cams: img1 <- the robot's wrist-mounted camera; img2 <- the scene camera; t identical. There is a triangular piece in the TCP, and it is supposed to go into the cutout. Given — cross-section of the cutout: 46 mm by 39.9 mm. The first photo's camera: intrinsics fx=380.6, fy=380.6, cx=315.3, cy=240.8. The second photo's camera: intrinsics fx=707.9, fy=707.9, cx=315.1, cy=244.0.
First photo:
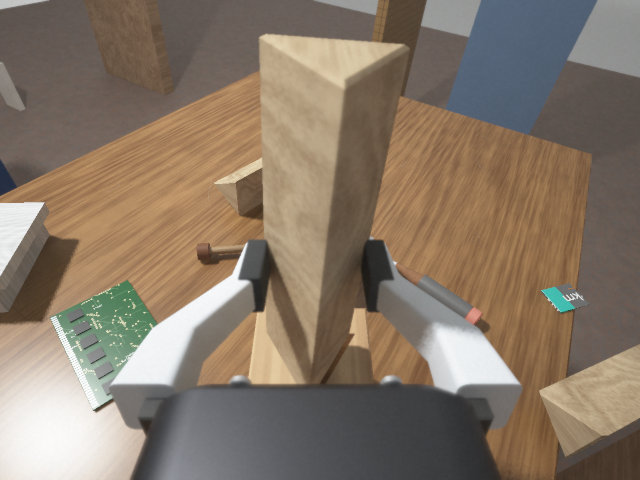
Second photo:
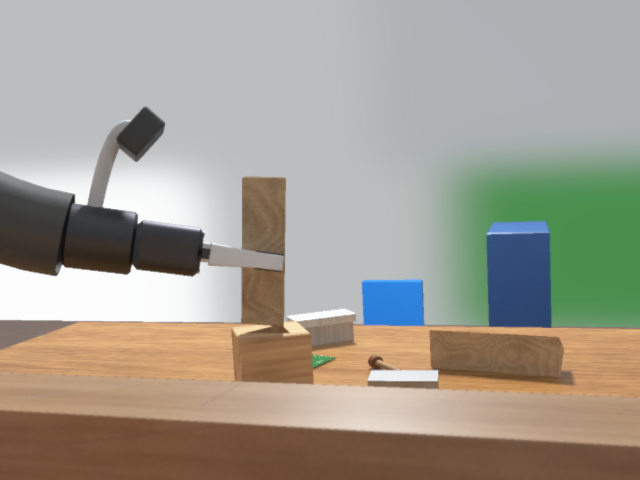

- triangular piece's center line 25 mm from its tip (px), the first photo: (310, 324)
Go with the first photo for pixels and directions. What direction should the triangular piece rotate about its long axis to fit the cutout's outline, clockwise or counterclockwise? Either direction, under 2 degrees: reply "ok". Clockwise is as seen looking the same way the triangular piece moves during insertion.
ok
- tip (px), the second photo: (266, 323)
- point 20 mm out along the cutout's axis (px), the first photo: (315, 333)
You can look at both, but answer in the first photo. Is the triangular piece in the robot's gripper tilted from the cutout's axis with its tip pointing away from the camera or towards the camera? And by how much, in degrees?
4 degrees towards
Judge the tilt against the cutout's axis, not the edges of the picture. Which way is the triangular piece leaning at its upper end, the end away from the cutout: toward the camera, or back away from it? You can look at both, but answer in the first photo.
Back away from it
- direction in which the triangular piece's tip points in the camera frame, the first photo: [-0.07, 0.75, 0.65]
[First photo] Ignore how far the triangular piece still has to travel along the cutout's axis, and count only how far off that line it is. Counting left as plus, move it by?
-2.4 mm
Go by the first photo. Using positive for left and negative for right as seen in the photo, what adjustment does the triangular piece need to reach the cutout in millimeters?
-2.4 mm
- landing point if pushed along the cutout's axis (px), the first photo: (306, 362)
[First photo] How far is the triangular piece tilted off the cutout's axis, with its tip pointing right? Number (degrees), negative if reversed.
0
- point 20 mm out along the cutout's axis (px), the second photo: (271, 309)
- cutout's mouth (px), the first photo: (312, 354)
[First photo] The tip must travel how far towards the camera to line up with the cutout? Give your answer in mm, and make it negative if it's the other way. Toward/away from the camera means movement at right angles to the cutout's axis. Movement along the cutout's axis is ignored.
-4.7
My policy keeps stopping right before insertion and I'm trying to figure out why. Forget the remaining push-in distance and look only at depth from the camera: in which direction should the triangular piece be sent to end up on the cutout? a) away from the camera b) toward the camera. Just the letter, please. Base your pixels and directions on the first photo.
a
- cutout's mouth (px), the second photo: (272, 330)
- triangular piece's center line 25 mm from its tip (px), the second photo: (267, 297)
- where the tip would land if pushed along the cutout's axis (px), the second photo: (267, 329)
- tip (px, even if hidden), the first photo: (307, 355)
